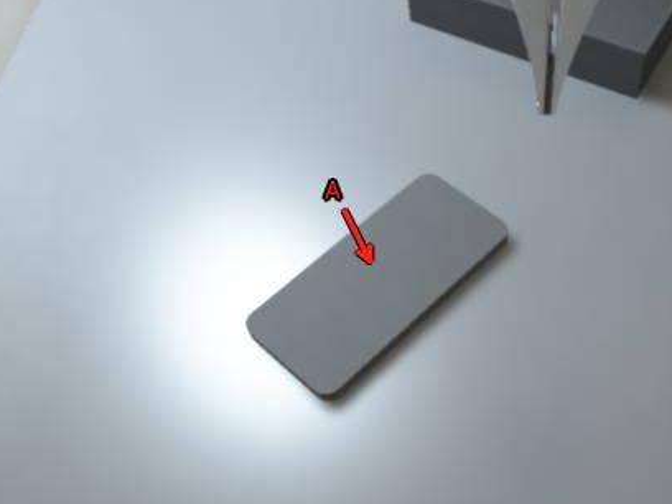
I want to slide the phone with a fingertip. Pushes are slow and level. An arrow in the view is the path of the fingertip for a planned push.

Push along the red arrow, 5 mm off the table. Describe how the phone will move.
It slides along with almost no turn.
